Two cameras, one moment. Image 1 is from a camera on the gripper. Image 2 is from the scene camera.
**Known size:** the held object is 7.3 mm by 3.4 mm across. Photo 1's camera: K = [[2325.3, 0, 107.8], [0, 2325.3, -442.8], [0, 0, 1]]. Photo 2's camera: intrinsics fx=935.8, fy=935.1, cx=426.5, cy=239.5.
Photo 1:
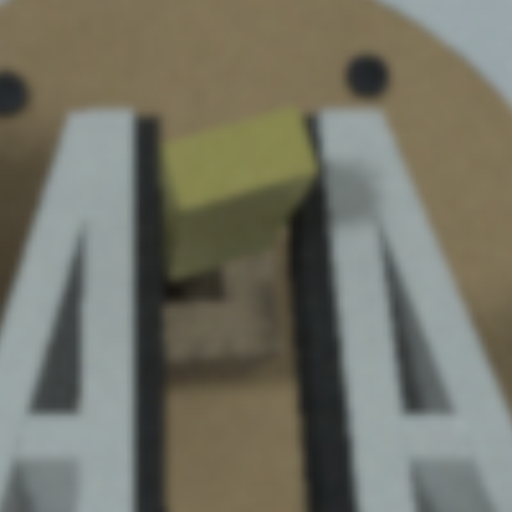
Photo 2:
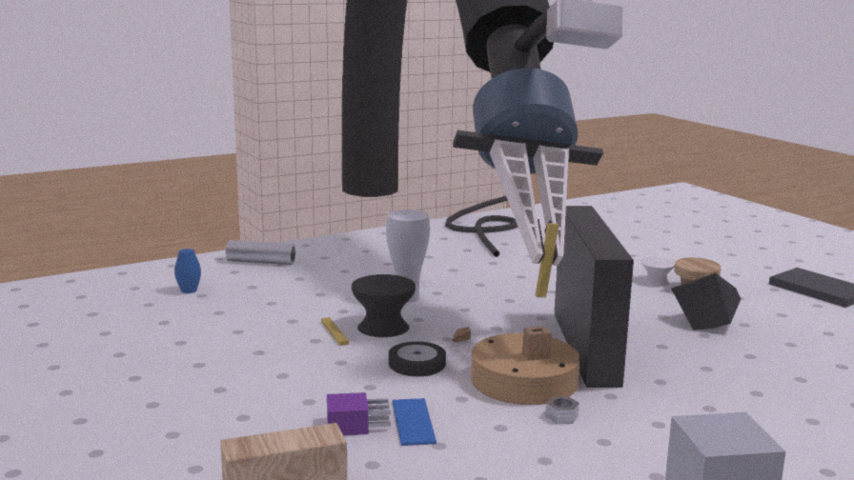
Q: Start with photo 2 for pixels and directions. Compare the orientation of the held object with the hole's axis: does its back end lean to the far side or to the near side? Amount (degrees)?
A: 6.8 degrees to the far side
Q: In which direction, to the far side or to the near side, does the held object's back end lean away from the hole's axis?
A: Far side
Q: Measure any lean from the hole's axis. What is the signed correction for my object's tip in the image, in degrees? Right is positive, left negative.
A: 6.5°
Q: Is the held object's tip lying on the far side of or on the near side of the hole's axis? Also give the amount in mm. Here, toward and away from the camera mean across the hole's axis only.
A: 1 mm to the far side
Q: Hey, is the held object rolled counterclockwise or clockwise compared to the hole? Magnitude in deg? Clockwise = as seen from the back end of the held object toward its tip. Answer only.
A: 11.5 degrees counterclockwise
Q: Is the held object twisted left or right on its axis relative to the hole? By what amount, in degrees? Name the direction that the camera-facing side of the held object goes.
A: 11.5 degrees right
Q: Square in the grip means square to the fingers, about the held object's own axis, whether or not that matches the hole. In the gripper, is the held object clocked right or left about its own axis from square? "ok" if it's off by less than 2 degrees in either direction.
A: Right
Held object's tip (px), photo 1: (213, 242)
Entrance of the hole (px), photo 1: (176, 279)
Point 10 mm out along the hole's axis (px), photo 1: (196, 260)
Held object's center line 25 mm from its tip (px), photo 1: (223, 208)
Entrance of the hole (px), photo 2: (537, 330)
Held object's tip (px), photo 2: (540, 296)
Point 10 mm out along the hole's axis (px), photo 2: (538, 316)
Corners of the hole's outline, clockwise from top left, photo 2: (531, 329), (541, 328), (543, 330), (533, 331)
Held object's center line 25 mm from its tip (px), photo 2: (546, 262)
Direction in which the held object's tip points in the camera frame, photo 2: [-0.14, 0.97, 0.19]
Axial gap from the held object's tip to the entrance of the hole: 24 mm
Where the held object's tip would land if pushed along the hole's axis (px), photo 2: (538, 329)
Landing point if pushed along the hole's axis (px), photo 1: (162, 291)
